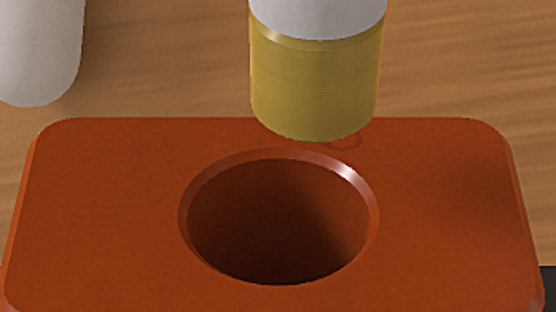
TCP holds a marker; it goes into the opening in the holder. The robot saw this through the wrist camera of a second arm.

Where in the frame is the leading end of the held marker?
(313, 110)
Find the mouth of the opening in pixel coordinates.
(278, 212)
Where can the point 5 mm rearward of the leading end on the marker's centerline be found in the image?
(315, 63)
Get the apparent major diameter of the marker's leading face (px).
102 px
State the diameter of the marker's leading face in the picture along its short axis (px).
64 px
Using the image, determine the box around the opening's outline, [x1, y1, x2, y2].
[186, 152, 370, 279]
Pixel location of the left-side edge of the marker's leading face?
(262, 108)
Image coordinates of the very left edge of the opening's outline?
(186, 210)
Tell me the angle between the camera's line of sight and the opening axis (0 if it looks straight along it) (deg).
48°
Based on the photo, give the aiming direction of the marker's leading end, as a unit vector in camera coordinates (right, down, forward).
[-0.01, 0.59, 0.81]
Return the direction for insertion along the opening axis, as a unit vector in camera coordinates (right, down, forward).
[-0.01, 0.59, 0.81]
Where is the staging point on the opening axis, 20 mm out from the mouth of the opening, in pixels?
(279, 40)
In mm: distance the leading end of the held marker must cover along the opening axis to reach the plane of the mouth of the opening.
11.9 mm
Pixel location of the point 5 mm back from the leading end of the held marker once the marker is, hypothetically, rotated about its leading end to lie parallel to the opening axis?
(315, 63)
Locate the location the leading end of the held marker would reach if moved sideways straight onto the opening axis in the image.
(278, 117)
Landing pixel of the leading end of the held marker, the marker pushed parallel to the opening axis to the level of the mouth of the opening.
(309, 204)
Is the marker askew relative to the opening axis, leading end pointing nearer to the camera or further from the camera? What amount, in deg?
0°
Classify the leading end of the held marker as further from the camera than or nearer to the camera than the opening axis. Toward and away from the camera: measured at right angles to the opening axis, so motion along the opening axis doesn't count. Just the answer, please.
Further
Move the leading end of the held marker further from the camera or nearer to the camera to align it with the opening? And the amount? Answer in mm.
Nearer, 1.3 mm
